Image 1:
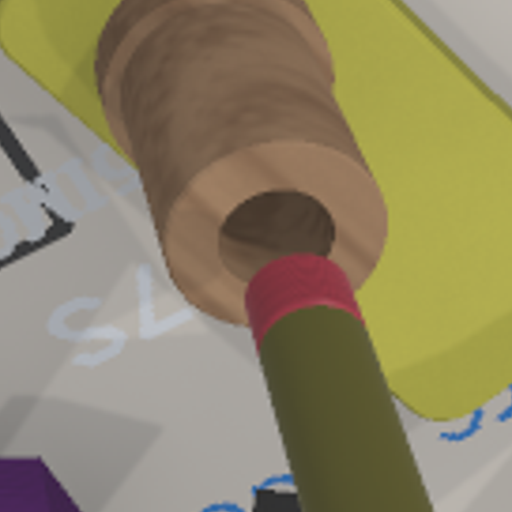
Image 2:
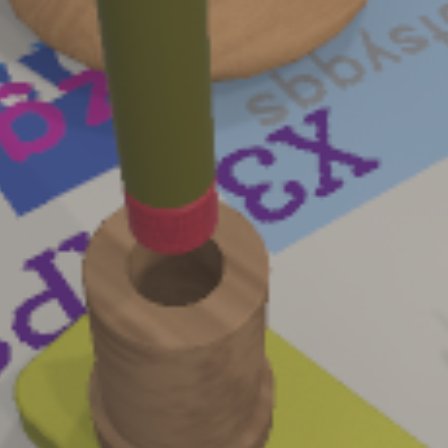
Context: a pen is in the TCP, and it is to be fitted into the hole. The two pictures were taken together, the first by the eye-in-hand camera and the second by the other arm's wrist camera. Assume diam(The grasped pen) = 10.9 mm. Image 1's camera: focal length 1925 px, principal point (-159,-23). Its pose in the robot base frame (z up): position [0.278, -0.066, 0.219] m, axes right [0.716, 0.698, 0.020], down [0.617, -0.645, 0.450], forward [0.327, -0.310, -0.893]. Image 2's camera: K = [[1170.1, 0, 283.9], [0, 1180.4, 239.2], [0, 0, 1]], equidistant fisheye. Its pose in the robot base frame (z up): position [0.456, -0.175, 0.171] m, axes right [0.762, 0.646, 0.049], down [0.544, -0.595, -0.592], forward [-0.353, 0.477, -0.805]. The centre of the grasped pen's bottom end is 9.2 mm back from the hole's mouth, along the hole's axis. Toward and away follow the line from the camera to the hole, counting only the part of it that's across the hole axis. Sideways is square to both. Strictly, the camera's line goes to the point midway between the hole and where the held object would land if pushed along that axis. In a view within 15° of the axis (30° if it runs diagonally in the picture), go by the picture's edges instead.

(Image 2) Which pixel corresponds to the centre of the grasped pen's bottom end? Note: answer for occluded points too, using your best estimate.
(173,222)
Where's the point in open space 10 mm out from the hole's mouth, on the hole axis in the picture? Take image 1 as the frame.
(297,295)
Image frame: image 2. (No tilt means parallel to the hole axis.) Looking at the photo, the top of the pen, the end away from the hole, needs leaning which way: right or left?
right
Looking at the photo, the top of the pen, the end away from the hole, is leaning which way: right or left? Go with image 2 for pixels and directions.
left
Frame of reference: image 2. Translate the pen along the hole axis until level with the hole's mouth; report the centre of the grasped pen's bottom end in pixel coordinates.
(175,266)
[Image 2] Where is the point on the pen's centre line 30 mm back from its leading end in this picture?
(155,41)
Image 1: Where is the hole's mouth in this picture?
(276,239)
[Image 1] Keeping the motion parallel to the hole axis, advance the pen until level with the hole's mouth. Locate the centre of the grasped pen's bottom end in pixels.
(276,240)
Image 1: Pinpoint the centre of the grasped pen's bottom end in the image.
(296,292)
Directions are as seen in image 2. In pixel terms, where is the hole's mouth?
(175,265)
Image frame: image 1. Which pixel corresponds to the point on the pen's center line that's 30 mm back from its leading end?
(361,495)
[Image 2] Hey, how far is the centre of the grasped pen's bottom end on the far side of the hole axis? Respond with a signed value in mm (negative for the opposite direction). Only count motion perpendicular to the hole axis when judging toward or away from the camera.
0
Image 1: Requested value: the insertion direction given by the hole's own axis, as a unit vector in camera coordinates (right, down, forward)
[-0.02, -0.45, 0.89]
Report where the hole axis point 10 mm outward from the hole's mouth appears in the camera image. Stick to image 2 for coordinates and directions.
(173,216)
